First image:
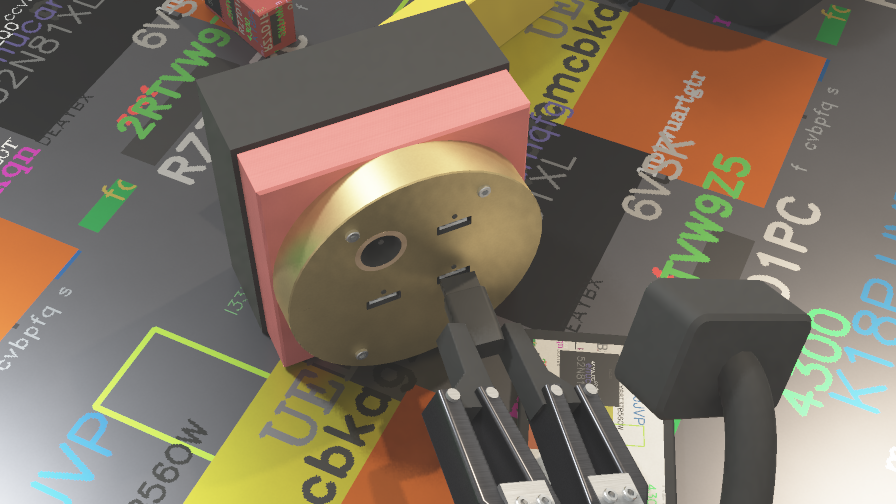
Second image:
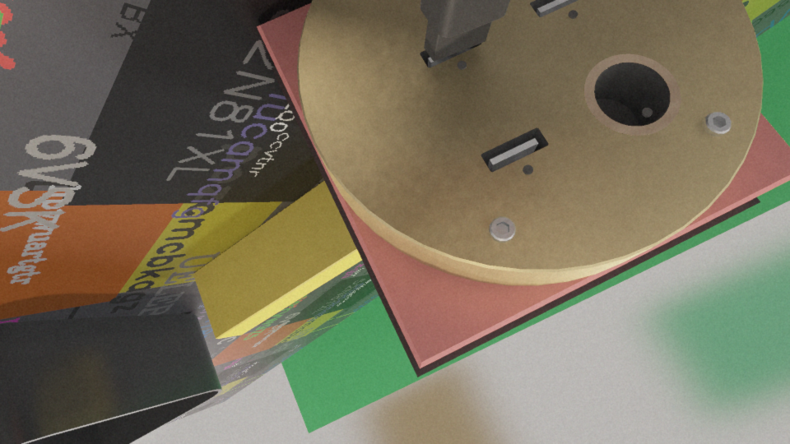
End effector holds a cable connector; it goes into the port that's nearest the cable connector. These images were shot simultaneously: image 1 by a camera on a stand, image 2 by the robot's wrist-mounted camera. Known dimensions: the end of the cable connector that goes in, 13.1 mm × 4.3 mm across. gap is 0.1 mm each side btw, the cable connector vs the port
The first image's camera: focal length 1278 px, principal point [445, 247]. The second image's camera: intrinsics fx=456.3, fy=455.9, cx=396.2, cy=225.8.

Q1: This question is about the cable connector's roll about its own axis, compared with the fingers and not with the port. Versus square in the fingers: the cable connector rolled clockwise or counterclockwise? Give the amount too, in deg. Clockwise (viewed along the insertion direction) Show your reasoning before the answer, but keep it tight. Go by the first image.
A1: Across its leading end, its midline runs from [439, 282] to [474, 273]
Square in the fingers, that would run from [441, 277] to [472, 279]
So it's rolled about 28° counterclockwise
So: counterclockwise, 28°
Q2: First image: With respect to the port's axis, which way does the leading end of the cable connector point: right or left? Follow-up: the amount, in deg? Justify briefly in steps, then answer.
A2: Leading end at [457, 278]
30 mm back along its center line: [482, 345]
If it were straight, that would be at [494, 340]
The difference has a component of 12.5 px left
At about 2.89 px/mm, that's 12.5 / 2.89 = 4.3 mm
Its back end leans asin(4.3 / 30) = 8° that way, so its leading end points right
So: right, 8°
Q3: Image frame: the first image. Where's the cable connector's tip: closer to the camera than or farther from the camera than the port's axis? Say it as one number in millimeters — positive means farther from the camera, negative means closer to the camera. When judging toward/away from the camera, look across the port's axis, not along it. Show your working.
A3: The first image: leading end at [457, 278], port at [453, 275]
The second image: leading end at [454, 44], port at [450, 48]
Let g be the gap along the axis, d the offset away from the first image's camera, and s the offset to the right in the first image
s ≈ 0.6 mm
In the first image it looks 1.7 mm out along the axis: 0.83 g + 0.56 d = 1.7
In the second image it looks 0.8 mm across the axis (right is positive): -0.77 d - 0.63 s = 0.8
Solving: g = 3.1 mm, d = -1.5 mm
So: -1.5
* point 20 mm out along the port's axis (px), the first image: [477, 315]
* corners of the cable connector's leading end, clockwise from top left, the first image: [439, 279], [474, 270], [474, 277], [440, 286]
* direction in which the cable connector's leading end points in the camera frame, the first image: [-0.29, -0.76, 0.59]
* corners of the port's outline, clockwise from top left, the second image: [419, 52], [472, 28], [482, 43], [428, 68]
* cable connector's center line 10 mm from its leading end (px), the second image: [464, 6]
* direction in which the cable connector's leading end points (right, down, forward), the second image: [-0.06, 0.37, 0.93]
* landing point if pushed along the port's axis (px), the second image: [454, 54]
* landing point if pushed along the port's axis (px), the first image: [453, 272]
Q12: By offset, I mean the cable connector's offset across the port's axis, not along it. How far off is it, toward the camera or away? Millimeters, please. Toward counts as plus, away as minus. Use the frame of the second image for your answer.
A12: +1.4 mm
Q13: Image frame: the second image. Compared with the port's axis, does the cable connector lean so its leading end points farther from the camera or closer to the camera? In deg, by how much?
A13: closer, 6°
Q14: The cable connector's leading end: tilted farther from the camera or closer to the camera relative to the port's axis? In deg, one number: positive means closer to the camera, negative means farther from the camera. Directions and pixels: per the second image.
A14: 6
